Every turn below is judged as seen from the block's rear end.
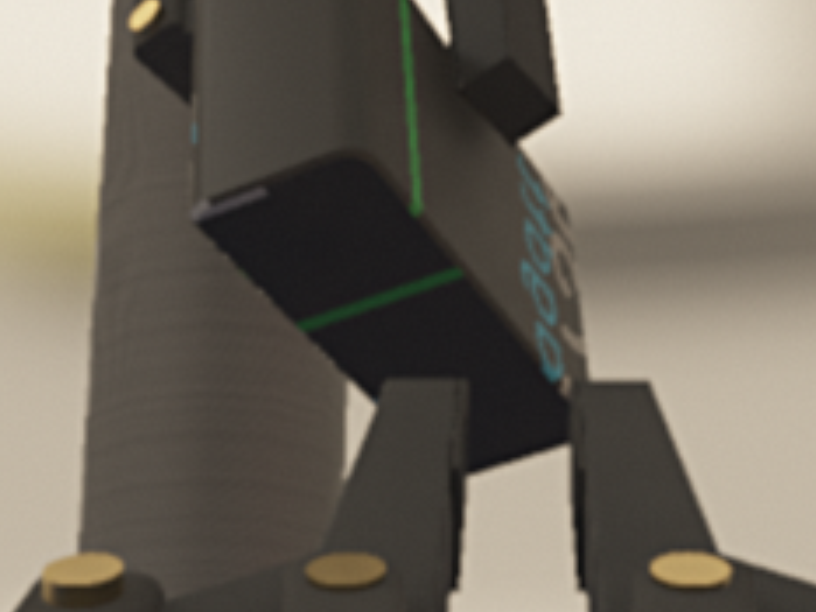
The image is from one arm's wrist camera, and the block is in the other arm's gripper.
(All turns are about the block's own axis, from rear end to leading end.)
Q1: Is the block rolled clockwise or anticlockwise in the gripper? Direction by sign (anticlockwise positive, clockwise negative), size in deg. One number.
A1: +10
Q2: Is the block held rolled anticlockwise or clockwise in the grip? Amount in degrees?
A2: 10° anticlockwise
